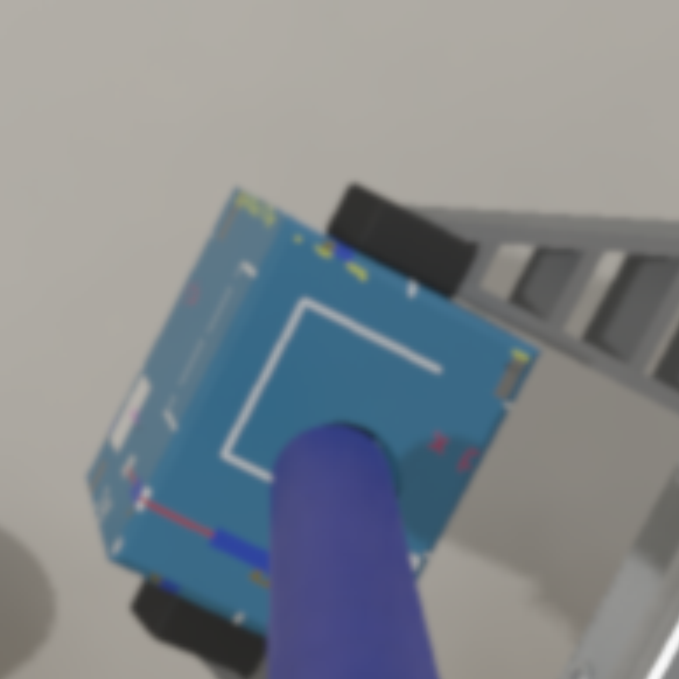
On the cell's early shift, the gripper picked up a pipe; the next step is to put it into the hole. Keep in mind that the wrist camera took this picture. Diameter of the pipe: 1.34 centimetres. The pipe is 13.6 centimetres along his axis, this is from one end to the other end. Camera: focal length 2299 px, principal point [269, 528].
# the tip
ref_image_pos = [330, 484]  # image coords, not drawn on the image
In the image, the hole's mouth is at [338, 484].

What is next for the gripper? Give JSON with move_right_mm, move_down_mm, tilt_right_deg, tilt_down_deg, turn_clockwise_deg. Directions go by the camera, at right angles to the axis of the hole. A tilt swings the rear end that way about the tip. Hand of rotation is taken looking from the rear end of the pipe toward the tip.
{"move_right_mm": 4.6, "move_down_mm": 4.8, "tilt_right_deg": 8, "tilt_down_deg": -1, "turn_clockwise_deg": 0}
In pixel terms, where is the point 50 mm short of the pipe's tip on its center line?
[344, 600]
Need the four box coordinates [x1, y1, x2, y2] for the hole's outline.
[276, 422, 400, 545]
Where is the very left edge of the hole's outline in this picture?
[276, 485]
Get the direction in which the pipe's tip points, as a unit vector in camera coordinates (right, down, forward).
[0.00, -0.23, 0.97]
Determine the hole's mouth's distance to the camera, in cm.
27.8 cm
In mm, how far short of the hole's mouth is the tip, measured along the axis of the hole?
Unclear from nearly end-on: probably 1 to 30 mm. A look from the side would settle it.
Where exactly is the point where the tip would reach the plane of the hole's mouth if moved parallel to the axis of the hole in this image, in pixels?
[300, 446]
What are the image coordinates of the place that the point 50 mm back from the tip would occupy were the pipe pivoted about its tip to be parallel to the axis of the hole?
[417, 593]
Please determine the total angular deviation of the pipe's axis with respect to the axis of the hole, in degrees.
7.6 deg
